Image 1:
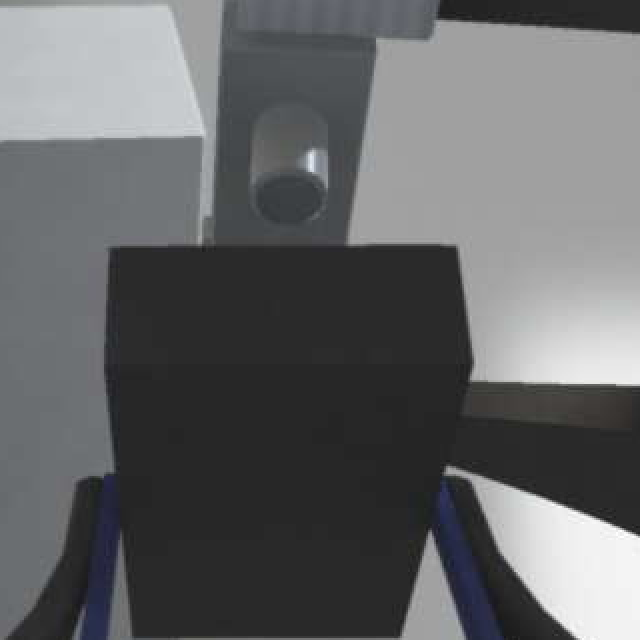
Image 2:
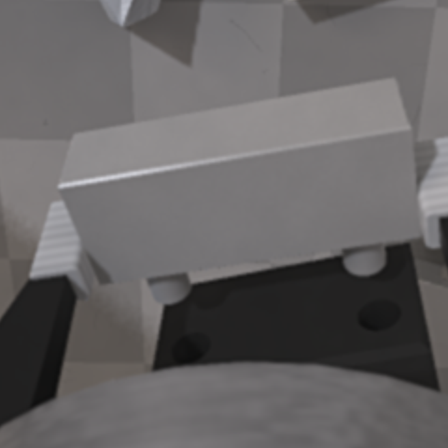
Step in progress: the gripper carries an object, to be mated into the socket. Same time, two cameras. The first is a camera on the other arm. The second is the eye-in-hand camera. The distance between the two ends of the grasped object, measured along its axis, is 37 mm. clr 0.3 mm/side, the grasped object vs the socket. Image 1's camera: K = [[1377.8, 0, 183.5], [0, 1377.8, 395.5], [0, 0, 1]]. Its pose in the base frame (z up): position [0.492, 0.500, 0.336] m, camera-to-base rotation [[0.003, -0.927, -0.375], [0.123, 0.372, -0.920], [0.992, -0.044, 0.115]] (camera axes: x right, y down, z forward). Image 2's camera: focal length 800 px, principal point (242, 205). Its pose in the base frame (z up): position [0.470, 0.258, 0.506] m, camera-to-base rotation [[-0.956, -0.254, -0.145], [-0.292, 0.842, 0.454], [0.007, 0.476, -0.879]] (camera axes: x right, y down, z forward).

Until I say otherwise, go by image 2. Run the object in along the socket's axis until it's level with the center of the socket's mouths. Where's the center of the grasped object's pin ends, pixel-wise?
(280, 315)

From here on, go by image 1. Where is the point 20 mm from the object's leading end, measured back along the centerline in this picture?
(278, 213)

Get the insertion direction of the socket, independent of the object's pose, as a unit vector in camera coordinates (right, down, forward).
[-0.01, 0.82, -0.57]

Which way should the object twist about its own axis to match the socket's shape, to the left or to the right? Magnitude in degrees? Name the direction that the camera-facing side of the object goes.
2° left

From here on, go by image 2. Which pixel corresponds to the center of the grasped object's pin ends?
(267, 277)

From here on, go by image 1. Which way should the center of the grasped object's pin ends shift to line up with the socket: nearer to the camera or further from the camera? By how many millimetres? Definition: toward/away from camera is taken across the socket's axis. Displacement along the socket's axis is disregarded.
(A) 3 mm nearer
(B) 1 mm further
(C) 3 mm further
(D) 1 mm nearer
B

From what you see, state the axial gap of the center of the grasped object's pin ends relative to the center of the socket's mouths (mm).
11

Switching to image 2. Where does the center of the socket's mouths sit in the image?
(282, 331)

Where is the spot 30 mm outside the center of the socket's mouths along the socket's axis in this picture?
(243, 221)

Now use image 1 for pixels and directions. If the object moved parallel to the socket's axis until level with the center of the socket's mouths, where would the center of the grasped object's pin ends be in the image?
(278, 401)

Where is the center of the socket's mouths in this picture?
(323, 403)

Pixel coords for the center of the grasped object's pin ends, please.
(275, 326)

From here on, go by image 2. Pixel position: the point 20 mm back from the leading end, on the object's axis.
(248, 203)

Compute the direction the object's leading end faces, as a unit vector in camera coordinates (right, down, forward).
[0.20, 0.77, 0.61]

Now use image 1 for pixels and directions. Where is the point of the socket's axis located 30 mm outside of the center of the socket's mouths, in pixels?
(311, 212)

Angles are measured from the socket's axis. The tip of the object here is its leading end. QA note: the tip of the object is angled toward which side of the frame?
Left

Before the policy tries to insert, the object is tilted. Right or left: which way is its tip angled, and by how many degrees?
Left, 3 degrees

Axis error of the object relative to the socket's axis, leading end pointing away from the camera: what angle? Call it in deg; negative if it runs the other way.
-5

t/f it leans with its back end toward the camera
false
